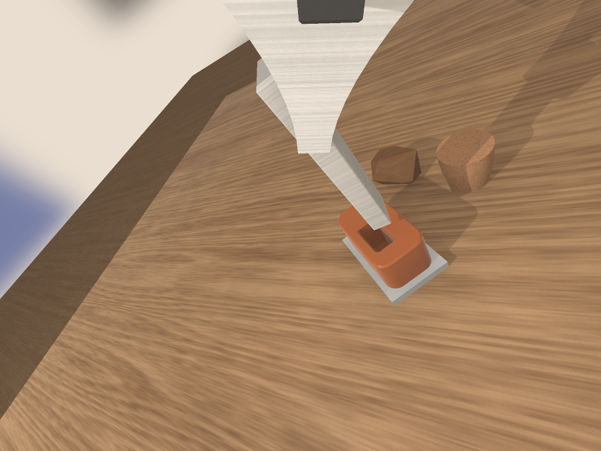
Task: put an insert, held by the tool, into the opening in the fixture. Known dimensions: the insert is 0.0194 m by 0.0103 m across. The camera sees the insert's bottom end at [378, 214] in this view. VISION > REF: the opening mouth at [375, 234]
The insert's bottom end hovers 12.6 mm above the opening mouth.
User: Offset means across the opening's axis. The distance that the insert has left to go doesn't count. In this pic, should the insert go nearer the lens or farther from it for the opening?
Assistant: Nearer
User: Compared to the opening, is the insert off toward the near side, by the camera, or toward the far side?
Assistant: Toward the far side, 2 mm.
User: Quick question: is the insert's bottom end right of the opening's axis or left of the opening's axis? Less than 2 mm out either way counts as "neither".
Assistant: Right
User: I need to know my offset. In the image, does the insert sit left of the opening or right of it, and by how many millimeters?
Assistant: Right of it, 7 mm
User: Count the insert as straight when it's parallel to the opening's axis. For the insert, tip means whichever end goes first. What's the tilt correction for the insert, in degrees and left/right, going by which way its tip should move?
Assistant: 6.0° left
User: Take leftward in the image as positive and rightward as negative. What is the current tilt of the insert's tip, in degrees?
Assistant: -6.0°
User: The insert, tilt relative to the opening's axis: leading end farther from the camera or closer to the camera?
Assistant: Farther
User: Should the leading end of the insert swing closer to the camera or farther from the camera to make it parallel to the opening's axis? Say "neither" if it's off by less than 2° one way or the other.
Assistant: Closer
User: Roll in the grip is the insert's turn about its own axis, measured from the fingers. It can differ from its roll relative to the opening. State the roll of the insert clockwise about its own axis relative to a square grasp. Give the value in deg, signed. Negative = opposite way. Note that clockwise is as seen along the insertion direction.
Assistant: 0.3
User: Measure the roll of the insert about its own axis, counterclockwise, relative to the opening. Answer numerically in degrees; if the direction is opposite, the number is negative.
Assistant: -22.9
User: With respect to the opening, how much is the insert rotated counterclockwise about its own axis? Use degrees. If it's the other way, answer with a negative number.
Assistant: -22.9
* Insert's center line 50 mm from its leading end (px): [336, 158]
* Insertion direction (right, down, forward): [0.50, 0.57, 0.66]
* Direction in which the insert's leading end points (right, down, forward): [0.56, 0.46, 0.69]
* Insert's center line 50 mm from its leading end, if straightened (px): [344, 146]
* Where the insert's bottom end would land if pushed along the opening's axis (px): [385, 226]
